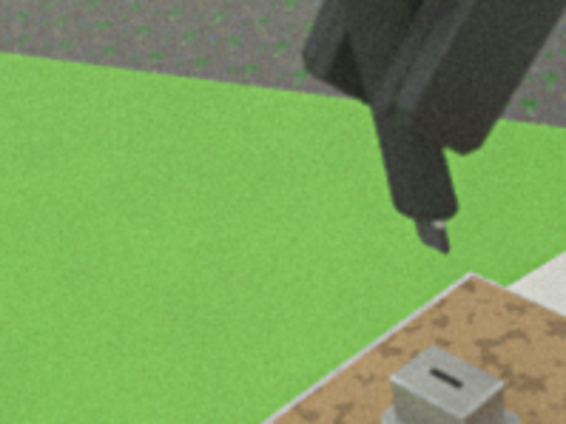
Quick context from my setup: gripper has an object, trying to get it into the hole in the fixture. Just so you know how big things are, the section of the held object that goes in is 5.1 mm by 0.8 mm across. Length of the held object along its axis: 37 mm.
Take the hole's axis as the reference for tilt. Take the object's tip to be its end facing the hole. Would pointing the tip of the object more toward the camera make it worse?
No
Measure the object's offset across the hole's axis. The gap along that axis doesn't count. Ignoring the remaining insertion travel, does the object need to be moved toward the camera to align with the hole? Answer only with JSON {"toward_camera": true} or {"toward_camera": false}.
{"toward_camera": true}
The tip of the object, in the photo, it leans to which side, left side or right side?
right
